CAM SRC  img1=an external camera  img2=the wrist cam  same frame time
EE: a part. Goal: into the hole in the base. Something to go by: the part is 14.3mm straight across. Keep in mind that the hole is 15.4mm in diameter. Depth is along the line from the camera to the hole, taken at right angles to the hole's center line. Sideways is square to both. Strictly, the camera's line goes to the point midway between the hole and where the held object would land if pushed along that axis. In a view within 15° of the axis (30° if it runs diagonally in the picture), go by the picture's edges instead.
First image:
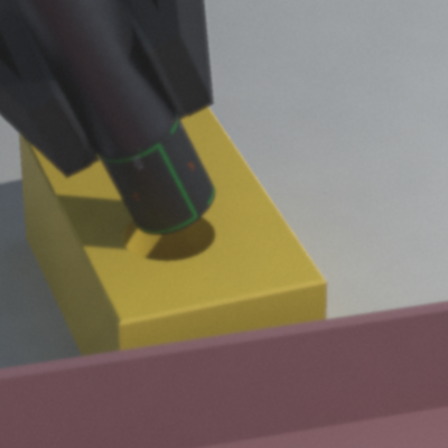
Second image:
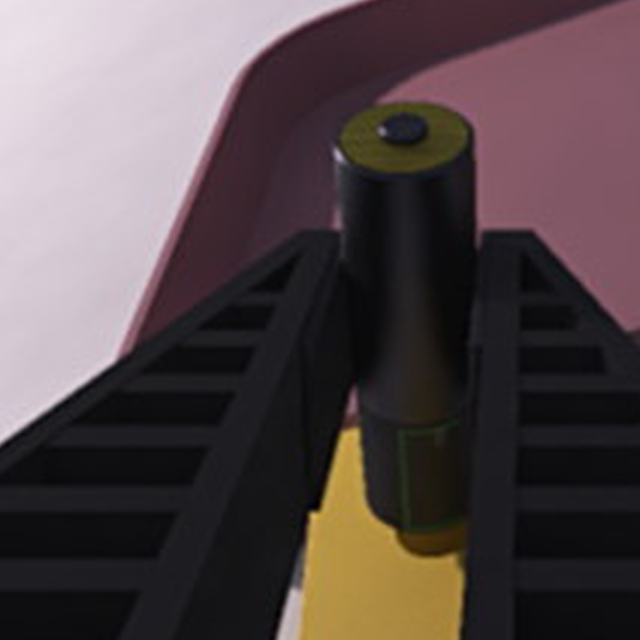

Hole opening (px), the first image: (168, 235)
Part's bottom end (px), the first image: (176, 207)
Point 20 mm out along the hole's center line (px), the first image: (166, 129)
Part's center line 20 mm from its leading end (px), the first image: (126, 113)
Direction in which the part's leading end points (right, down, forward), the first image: [0.35, 0.74, 0.57]
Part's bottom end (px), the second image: (424, 488)
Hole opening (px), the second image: (452, 505)
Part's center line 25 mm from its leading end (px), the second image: (415, 327)
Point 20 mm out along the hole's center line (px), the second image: (381, 388)
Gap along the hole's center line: 5 mm
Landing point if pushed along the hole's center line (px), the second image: (440, 514)
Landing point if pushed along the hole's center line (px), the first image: (176, 230)
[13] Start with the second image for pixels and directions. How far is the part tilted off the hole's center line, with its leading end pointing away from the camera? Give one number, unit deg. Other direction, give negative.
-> 11.3
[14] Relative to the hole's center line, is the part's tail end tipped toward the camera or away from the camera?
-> Toward
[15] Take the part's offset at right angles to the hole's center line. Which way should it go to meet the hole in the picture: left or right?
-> Right
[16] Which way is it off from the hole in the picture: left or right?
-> Left
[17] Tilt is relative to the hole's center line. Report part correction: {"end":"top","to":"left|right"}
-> {"end":"top","to":"left"}
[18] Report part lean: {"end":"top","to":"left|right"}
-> {"end":"top","to":"right"}
